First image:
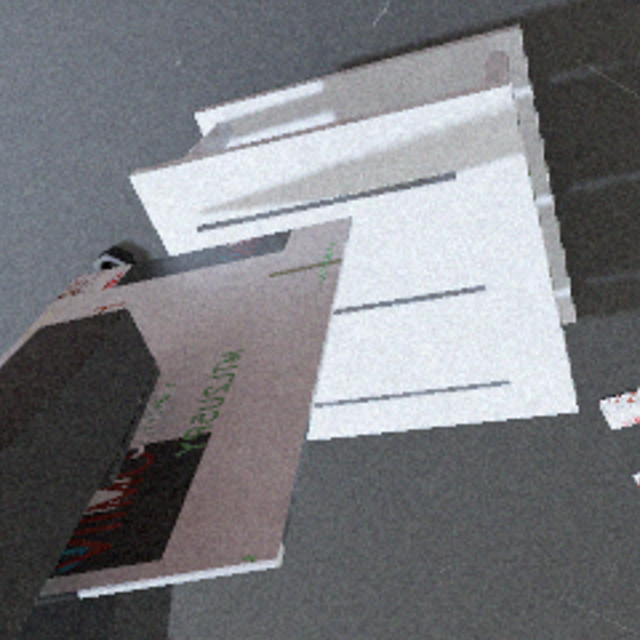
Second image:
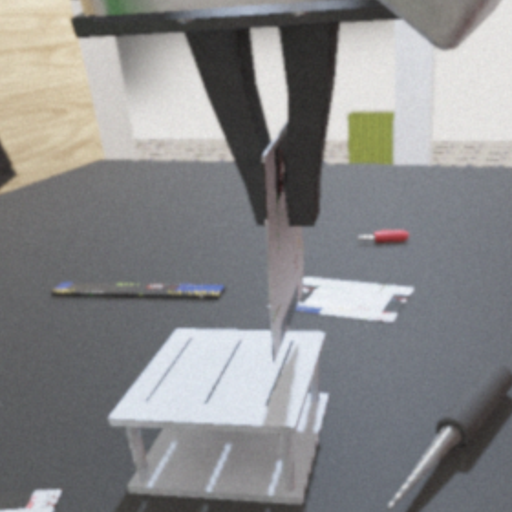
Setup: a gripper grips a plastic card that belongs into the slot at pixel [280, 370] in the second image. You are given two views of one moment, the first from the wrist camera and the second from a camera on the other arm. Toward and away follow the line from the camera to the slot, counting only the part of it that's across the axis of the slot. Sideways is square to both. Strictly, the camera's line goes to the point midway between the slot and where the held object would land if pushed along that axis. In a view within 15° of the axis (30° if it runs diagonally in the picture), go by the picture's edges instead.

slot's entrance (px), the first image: [319, 204]
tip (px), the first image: [212, 248]
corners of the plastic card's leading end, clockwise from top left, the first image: [85, 274], [344, 217], [345, 221], [87, 278]
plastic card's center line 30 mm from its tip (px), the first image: [167, 322]
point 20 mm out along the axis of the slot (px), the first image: [290, 256]
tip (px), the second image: [288, 324]
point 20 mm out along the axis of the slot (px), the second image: [276, 328]
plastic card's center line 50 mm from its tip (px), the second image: [286, 220]
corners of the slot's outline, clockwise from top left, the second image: [290, 341], [293, 341], [268, 404], [264, 404]
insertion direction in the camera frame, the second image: [0.05, 0.86, 0.51]
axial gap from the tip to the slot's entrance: 12.9 mm
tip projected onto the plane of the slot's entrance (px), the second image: [291, 350]
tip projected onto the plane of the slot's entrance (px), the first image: [235, 216]
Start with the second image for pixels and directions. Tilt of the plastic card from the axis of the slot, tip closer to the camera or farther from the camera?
farther
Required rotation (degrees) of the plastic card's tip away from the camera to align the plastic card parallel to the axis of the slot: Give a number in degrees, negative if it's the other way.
-11
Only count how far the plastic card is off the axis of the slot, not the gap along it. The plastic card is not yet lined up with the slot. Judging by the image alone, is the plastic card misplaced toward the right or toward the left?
Toward the right
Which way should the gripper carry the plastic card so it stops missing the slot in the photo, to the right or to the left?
It should carry it to the left.
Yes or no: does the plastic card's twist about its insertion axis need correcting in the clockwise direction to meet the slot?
No
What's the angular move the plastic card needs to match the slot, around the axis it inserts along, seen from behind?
3 degrees counterclockwise
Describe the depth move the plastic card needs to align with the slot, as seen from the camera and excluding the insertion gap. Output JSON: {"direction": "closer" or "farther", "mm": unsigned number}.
{"direction": "closer", "mm": 17.1}
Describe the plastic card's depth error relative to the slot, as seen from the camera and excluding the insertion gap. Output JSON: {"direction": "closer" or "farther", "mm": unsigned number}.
{"direction": "farther", "mm": 17.1}
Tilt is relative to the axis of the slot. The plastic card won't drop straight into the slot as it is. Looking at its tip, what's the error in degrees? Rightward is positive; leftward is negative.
-3°
